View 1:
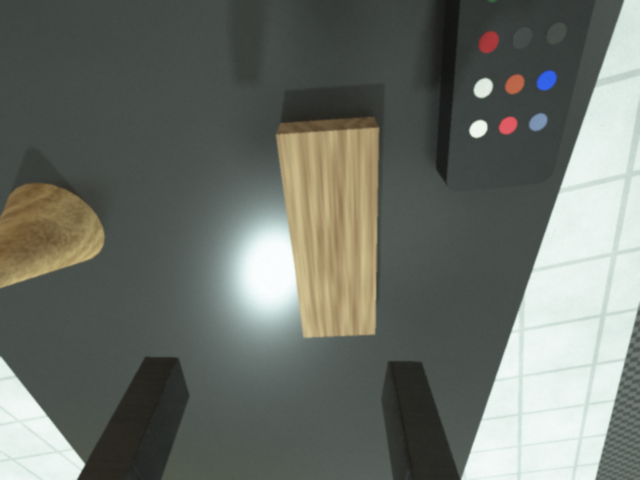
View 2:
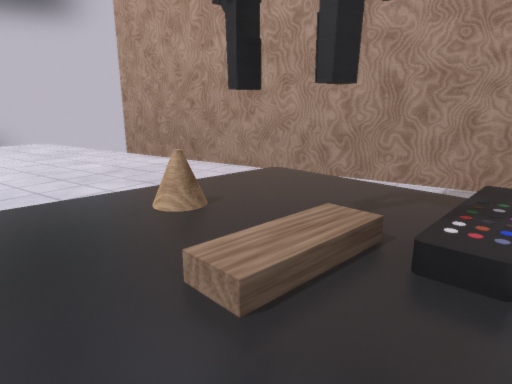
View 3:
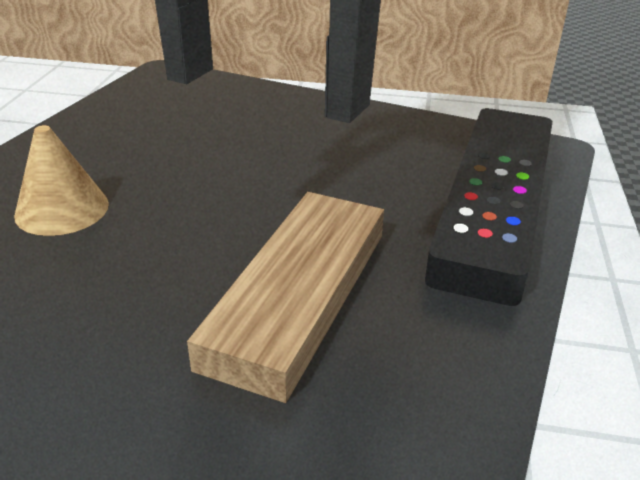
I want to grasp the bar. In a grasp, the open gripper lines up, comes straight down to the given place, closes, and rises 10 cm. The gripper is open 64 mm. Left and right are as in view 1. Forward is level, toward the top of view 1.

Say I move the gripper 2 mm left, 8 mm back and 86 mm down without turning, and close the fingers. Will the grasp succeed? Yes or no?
No
